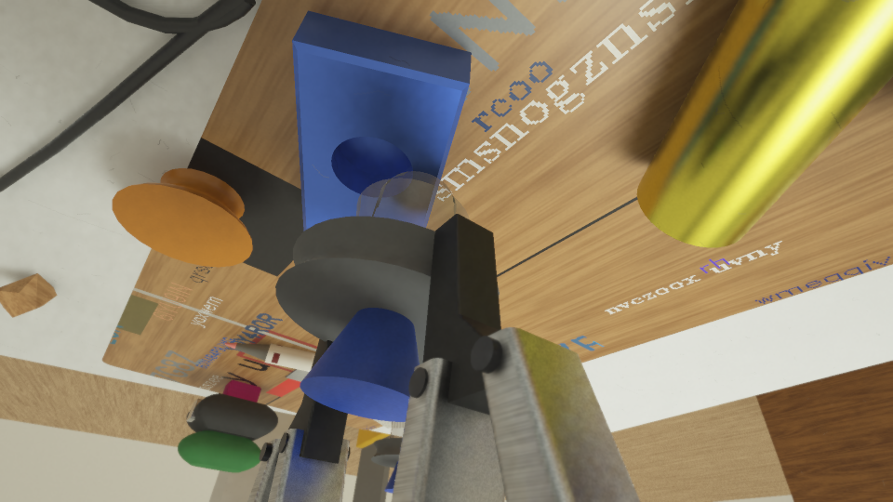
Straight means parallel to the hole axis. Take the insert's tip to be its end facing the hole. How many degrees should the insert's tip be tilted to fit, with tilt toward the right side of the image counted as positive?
-6°
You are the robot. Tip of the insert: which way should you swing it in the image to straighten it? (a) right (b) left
b
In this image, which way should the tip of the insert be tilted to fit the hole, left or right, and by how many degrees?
Left, 6 degrees
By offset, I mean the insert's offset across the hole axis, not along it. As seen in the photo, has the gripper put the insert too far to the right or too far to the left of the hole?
It has put it too far to the right.
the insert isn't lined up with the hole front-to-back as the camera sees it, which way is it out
back, away from the camera
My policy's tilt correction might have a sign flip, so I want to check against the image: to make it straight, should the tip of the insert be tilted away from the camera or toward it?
The tip should be tilted away from the camera.
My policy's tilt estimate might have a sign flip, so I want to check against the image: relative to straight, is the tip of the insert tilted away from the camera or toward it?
The tip is tilted toward the camera.
